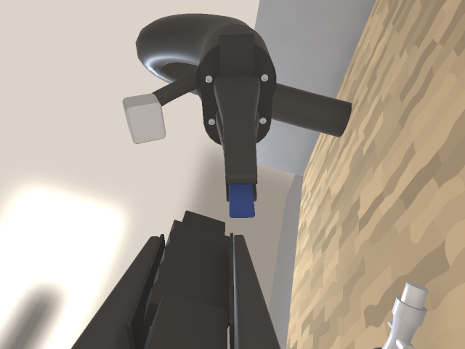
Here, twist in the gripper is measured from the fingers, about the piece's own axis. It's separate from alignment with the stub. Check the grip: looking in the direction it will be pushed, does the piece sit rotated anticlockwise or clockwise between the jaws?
It sits rotated clockwise between the jaws.

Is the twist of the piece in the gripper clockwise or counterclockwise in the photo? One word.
clockwise

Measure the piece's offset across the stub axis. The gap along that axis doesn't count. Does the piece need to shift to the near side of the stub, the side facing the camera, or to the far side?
near

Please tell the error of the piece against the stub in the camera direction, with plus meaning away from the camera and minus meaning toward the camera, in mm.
+2.1 mm

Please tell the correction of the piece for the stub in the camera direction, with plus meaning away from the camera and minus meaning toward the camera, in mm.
-2.1 mm

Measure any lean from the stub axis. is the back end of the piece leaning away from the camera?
no

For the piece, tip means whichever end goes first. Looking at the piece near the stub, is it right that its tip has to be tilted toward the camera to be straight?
Yes

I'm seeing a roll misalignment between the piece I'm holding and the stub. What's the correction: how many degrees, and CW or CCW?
21° CCW

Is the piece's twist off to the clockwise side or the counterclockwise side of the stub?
clockwise

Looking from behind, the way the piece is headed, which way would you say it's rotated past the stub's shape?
Clockwise.

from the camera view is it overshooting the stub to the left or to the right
to the left

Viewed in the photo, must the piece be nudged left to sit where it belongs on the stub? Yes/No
No

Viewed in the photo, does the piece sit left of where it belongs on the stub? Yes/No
Yes
